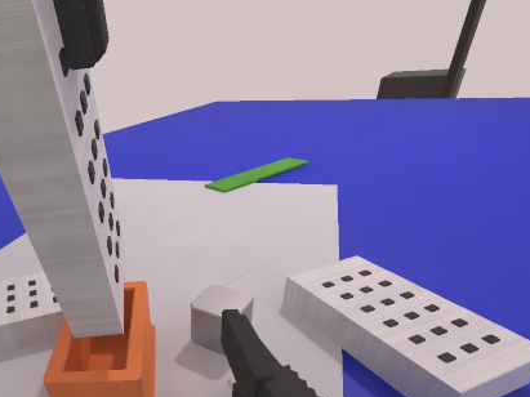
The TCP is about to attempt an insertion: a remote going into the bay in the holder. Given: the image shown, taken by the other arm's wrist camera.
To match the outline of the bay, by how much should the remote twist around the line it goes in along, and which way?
Clockwise, 2.0°.
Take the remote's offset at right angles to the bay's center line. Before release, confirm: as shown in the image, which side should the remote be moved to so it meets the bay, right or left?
Left
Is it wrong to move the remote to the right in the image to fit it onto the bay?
Yes
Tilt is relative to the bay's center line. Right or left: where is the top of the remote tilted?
left
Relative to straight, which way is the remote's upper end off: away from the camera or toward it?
Its upper end is off toward the camera.
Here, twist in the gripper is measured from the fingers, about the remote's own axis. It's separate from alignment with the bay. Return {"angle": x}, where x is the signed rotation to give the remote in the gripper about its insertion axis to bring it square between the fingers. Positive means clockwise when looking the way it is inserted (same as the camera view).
{"angle": 2.0}
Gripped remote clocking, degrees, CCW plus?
+2.0°
